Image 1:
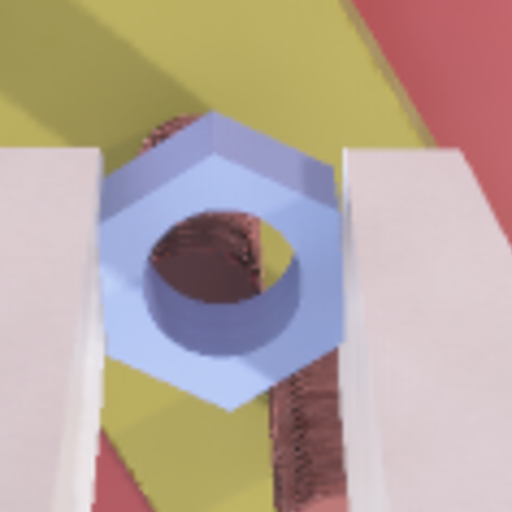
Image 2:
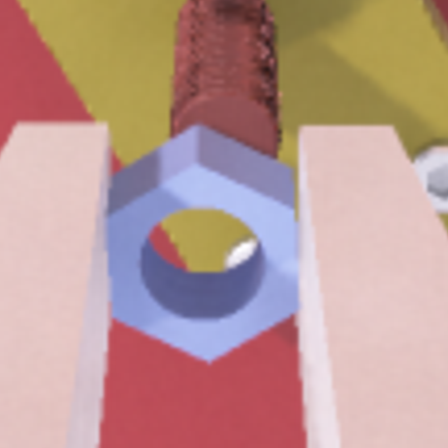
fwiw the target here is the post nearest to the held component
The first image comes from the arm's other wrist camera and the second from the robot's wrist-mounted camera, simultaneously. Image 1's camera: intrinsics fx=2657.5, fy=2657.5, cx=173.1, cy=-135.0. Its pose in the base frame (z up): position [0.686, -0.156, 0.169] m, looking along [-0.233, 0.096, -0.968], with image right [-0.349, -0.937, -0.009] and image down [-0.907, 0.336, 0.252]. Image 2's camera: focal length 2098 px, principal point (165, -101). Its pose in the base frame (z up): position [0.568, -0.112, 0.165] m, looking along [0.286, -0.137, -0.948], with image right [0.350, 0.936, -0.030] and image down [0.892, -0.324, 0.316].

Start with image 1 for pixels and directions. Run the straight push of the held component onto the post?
No. Shift the held component 1 mm left and 5 mm farther from the camera. Then push it straight on.
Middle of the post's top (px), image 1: (195, 312)
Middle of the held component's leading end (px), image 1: (220, 233)
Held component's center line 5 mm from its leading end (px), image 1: (221, 270)
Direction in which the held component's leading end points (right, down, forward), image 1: [0.00, -0.26, 0.97]
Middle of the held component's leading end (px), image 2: (204, 218)
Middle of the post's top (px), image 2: (225, 143)
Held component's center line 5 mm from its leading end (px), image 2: (203, 252)
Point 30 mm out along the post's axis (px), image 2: (223, 370)
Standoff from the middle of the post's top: 1 mm
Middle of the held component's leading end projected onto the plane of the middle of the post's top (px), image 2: (204, 211)
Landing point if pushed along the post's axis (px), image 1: (220, 225)
